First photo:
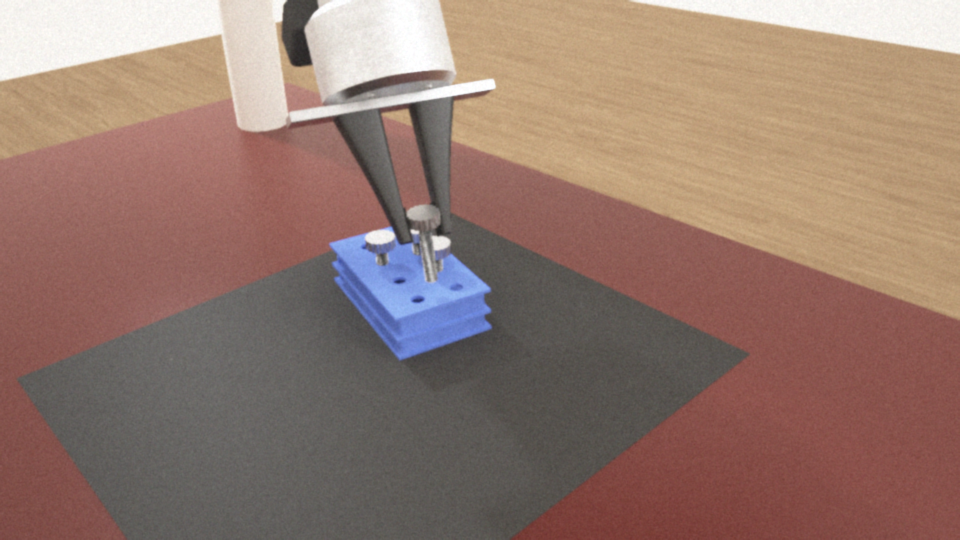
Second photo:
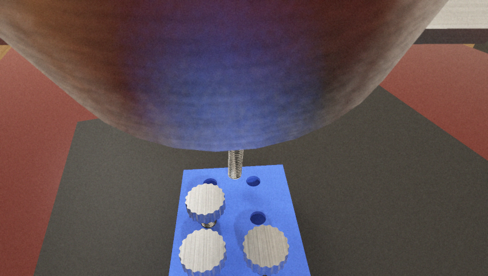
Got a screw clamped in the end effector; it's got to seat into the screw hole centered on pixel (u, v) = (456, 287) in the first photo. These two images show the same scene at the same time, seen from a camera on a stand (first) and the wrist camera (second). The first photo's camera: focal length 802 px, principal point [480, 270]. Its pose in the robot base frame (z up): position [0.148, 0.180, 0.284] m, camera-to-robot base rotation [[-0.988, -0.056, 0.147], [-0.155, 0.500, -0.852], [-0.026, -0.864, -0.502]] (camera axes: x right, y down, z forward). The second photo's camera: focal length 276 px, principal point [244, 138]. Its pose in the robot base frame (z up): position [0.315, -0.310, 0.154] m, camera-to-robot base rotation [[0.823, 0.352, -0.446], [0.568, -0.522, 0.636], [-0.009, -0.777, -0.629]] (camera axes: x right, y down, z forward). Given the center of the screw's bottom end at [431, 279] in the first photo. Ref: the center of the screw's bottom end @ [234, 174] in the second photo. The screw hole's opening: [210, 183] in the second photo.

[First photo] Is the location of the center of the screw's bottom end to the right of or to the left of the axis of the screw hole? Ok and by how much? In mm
14.6 mm left
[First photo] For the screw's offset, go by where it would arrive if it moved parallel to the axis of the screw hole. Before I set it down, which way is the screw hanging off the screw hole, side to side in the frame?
Left
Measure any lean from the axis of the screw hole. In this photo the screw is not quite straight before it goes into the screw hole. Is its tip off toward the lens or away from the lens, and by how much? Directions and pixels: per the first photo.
Away from the lens, 2°
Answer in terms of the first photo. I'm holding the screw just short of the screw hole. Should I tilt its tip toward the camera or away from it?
Toward the camera.
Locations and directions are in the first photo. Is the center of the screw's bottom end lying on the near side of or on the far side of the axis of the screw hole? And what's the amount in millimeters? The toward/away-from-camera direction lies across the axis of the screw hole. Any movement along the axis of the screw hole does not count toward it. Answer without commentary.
4.3 mm to the near side
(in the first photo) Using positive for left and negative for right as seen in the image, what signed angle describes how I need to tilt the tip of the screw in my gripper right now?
3°
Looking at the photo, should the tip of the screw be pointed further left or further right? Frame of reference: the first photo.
It should be pointed further left.
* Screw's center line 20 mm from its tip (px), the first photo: [427, 251]
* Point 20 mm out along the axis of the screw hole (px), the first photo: [454, 258]
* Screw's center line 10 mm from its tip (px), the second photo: [235, 162]
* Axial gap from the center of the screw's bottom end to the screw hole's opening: 8.8 mm
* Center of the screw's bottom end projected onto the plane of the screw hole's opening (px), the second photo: [235, 185]
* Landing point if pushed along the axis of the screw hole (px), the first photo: [432, 292]
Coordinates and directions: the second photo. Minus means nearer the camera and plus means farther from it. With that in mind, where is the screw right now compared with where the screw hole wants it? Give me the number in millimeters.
-3.3 mm
